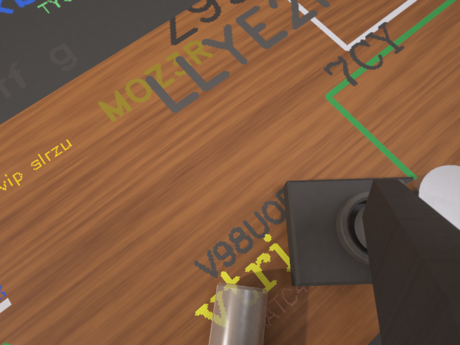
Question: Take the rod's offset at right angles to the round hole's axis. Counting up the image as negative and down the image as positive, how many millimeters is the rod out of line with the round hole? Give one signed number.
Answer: +0.9 mm

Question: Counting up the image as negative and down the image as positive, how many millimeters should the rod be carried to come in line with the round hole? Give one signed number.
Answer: -0.9 mm
